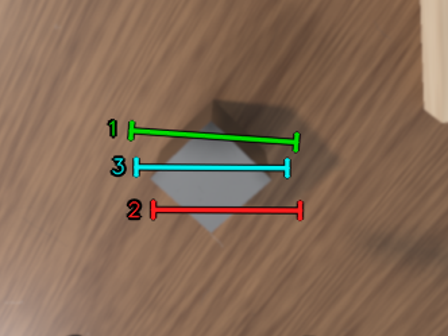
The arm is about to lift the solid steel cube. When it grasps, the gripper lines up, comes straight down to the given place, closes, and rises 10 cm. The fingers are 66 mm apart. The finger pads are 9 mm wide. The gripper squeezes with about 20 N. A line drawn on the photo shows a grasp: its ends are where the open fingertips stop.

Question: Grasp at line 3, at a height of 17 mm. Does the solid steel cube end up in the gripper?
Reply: Yes
